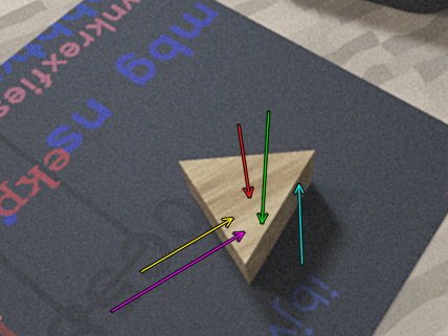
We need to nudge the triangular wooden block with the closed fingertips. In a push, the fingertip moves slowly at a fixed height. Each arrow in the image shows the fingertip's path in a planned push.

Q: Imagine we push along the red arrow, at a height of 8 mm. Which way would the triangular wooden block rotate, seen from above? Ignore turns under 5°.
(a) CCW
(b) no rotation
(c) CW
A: b
